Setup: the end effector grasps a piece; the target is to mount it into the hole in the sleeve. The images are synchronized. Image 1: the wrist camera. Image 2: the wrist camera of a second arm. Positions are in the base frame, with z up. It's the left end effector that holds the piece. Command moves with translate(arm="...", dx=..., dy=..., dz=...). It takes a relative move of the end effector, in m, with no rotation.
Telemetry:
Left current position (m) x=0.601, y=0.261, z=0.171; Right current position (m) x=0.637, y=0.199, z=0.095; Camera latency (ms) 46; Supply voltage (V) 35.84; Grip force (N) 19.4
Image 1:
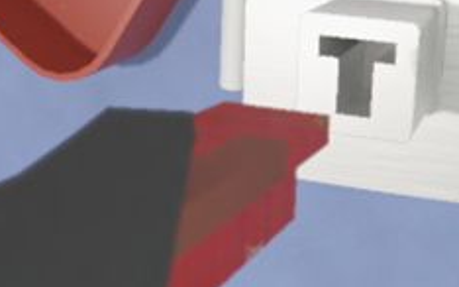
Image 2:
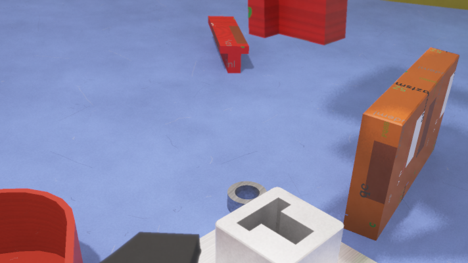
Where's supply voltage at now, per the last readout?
35.84 V
